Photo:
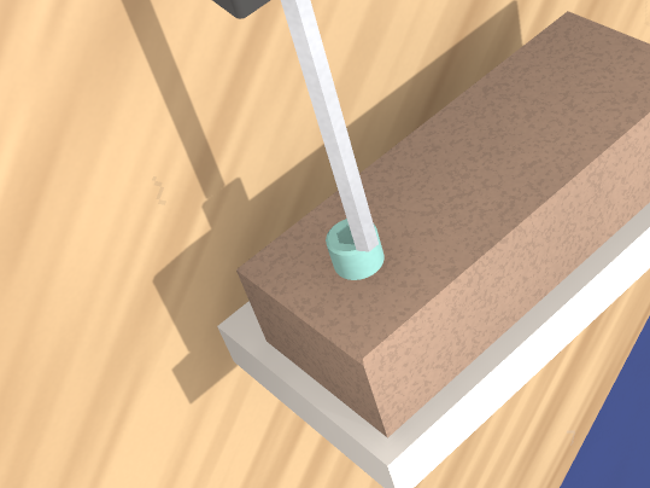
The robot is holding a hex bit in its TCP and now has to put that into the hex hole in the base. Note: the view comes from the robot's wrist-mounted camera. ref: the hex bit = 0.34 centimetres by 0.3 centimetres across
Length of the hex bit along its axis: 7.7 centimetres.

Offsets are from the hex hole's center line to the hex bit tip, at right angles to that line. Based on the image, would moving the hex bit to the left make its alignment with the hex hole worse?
No

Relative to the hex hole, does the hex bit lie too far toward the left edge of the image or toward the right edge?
It lies too far toward the right edge.

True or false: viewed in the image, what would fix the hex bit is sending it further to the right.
False

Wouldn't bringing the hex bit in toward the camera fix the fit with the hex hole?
No
